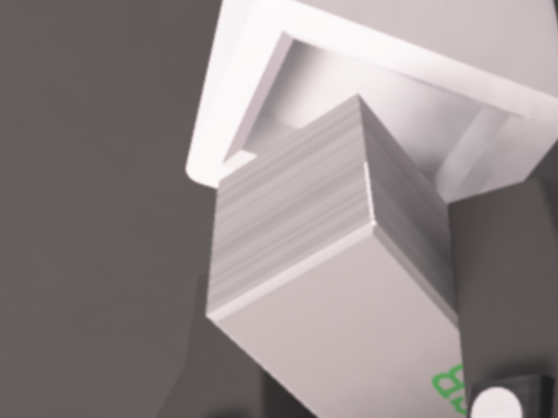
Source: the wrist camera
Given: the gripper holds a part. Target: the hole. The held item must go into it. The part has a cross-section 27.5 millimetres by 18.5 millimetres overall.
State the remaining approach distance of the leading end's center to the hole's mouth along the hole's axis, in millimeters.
13 mm
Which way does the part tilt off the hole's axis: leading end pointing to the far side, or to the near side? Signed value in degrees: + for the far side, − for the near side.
9
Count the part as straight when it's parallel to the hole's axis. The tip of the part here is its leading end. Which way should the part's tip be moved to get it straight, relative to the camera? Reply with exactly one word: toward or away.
toward
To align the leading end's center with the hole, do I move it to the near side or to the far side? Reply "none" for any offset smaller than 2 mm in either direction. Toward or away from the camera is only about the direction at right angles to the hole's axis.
none
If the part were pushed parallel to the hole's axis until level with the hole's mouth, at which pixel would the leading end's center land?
(361, 137)
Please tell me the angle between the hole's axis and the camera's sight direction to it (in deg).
42°
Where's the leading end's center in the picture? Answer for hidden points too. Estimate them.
(357, 216)
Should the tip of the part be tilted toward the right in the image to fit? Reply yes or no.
yes
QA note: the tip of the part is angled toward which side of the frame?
Left
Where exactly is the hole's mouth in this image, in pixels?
(371, 144)
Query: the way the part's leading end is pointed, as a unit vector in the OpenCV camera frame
[-0.01, -0.62, 0.79]
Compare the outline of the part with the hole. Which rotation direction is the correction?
Counterclockwise
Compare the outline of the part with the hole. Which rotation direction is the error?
Clockwise
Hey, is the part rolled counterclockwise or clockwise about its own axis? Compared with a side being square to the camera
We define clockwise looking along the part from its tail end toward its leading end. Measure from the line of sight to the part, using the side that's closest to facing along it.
counterclockwise
